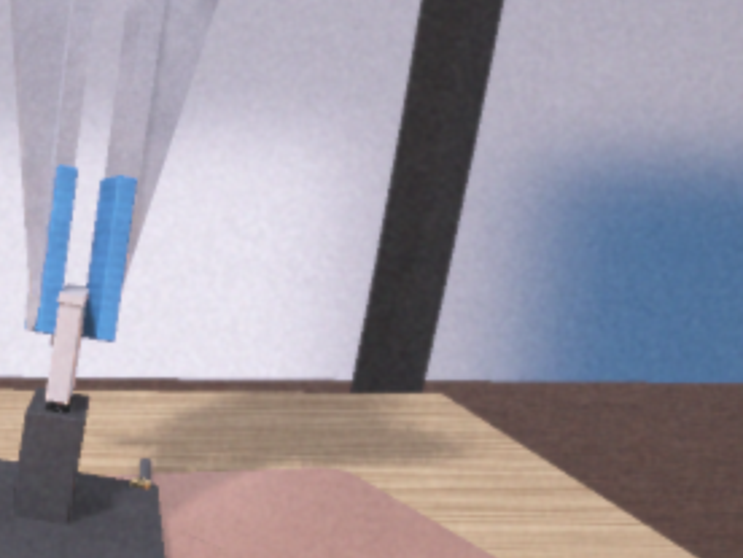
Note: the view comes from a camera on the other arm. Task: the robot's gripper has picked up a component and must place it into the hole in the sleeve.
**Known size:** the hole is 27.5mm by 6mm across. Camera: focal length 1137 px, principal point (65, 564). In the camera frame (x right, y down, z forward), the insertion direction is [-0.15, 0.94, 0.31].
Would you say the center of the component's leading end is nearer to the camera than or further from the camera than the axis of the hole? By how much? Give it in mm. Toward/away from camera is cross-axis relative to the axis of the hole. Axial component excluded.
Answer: Unclear from this view: probably between 2 mm nearer and 14 mm further. I'd look again from closer, or from another side.
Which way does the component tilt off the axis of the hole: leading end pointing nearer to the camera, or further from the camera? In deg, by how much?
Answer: 0 deg
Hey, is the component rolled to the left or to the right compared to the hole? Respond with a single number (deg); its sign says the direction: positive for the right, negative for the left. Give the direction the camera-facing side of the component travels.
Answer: -1
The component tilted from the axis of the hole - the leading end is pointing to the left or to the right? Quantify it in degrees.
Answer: 0 deg
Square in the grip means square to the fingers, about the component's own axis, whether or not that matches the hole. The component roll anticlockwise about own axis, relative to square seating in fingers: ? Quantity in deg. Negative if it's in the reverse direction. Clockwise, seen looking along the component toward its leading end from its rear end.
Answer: -21
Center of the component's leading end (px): (60, 393)
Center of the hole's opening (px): (59, 402)
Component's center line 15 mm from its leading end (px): (69, 333)
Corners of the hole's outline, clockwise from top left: (51, 391), (73, 395), (68, 414), (44, 410)
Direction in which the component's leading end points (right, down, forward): [-0.15, 0.94, 0.32]
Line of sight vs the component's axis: 80 deg
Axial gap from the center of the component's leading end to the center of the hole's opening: 2 mm
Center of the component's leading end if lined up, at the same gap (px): (61, 393)
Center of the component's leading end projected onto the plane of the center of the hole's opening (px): (59, 402)
